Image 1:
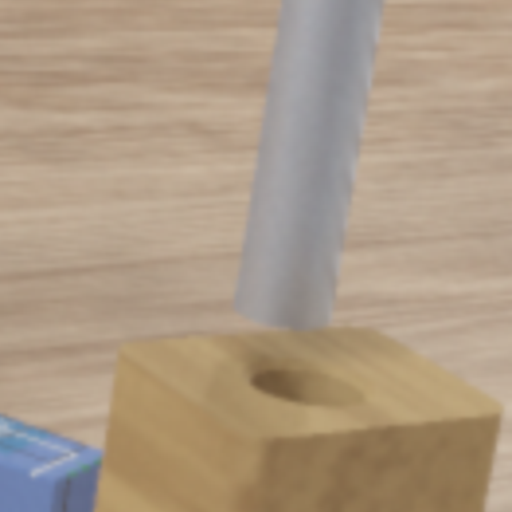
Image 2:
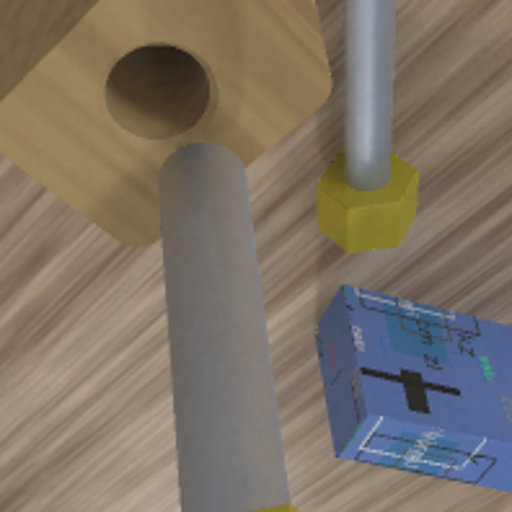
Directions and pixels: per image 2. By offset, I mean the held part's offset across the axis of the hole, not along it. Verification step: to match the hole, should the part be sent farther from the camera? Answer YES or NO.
NO
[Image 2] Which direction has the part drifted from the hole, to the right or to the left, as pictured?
It has drifted to the right.
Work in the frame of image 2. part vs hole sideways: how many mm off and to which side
4.8 mm, right
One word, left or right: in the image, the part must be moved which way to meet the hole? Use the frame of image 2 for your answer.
left
